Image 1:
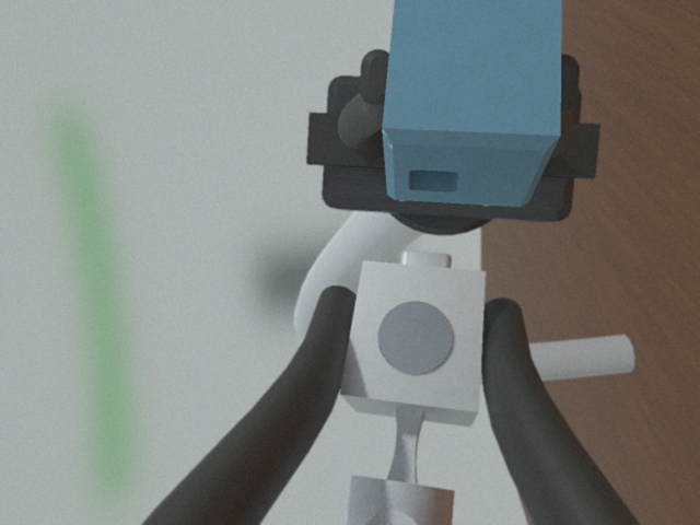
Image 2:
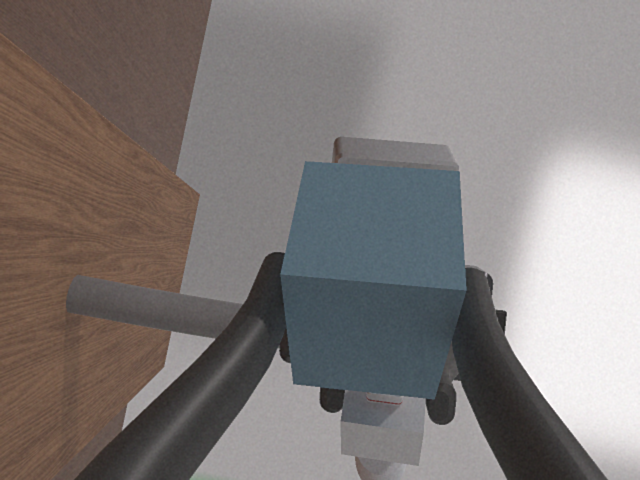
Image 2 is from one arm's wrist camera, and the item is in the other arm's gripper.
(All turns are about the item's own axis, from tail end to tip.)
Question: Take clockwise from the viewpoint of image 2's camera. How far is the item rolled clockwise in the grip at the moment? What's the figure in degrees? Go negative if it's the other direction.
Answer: 3
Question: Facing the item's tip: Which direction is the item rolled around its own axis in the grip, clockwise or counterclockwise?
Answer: Clockwise
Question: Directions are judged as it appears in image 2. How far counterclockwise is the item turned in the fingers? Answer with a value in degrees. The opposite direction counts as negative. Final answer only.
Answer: -3
